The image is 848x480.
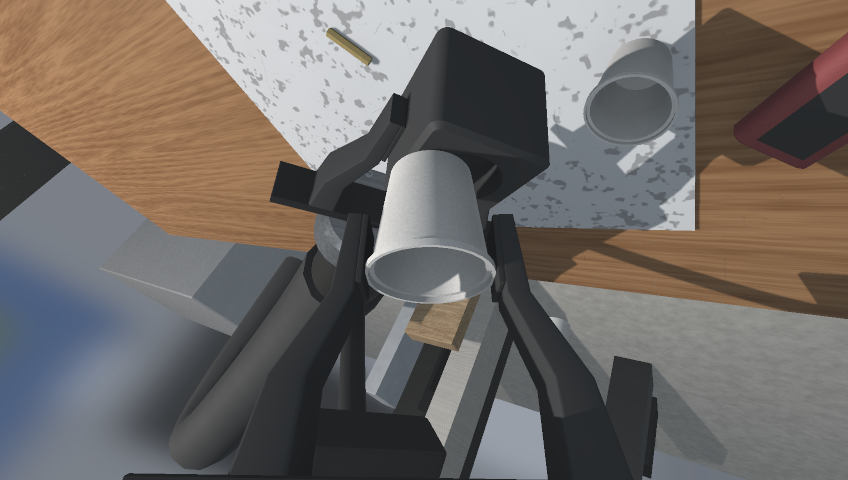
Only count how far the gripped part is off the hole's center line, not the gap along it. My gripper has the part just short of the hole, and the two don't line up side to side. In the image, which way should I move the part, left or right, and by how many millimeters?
Right, 9.6 mm

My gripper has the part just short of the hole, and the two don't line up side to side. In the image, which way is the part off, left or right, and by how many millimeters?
Left, 9.6 mm

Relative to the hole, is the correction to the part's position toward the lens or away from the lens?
Away from the lens

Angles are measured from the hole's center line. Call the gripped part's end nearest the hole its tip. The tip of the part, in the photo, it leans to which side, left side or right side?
left

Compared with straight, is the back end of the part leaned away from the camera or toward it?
Toward the camera
